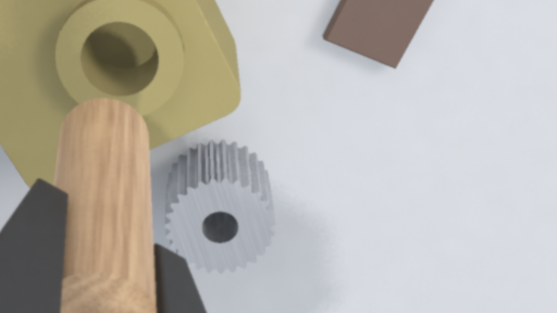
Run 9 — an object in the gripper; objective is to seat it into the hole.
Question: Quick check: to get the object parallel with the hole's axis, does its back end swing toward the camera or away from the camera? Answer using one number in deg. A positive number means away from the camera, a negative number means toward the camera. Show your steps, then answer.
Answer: If it were straight, the object would be seen about 26° from end-on
It's seen about 28° from end-on
Its back end leans 28 - 26 = 2° away from the camera, so its tip points toward the camera
Answer: -2

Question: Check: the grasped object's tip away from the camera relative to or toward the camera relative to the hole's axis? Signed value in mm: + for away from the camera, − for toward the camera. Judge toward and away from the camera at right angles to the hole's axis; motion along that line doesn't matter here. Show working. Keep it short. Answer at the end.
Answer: Tip at (104, 138), hole at (119, 59)
Gap along the axis ≈ 39.1 mm
Pushed straight in, it lands at (117, 64)
Its miss has a component of 4.4 px away from the camera
Scale that way ≈ 4.2 px/mm
Offset = 4.4 / 4.2 = 1.0 mm
Answer: 1.0

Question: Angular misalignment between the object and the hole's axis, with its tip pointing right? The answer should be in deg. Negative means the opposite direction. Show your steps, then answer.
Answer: Tip at (104, 138)
50 mm back along its center line: (97, 297)
If it were straight, that would be at (77, 285)
The difference has a component of 22.4 px right
At about 6.82 px/mm, that's 22.4 / 6.82 = 3.3 mm
Its back end leans asin(3.3 / 50) = 4° that way, so its tip points left
Answer: -4

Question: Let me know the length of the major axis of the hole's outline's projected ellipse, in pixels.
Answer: 79 px

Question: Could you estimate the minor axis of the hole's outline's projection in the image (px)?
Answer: 73 px

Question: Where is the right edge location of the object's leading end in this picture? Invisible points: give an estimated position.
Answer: (148, 145)

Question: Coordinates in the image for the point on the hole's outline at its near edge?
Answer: (126, 22)

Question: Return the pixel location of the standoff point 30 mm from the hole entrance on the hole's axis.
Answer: (109, 114)

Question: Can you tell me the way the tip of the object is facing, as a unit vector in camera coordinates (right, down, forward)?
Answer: [-0.04, -0.56, 0.83]

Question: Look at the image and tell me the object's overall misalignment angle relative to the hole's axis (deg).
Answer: 4°
